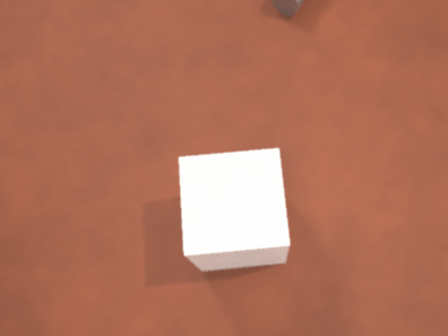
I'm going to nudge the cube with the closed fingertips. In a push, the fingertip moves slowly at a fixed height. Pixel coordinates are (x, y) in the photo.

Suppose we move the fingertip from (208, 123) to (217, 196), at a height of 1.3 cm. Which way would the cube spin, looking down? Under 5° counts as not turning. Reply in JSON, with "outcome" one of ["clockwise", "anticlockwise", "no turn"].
{"outcome": "anticlockwise"}
